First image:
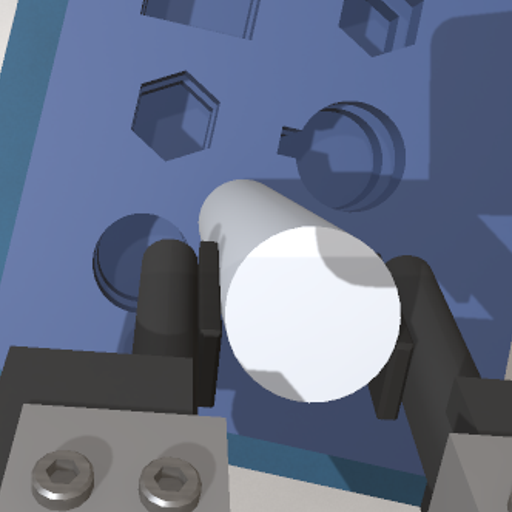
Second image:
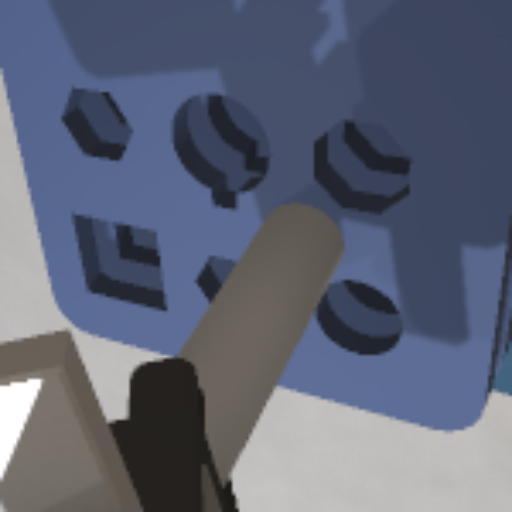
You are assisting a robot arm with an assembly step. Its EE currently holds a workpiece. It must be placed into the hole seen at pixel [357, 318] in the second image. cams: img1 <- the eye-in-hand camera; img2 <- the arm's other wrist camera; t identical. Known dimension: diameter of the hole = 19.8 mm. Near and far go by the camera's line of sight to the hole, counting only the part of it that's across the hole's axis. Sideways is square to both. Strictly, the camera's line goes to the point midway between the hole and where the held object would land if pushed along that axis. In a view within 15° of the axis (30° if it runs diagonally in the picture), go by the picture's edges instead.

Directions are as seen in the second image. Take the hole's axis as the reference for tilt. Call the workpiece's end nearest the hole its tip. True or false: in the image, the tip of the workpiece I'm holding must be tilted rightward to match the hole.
True
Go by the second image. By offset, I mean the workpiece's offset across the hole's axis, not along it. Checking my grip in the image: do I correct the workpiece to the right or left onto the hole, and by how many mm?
Right, 19 mm
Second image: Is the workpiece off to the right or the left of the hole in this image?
The left
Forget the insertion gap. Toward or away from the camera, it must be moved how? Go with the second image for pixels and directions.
Away from the camera
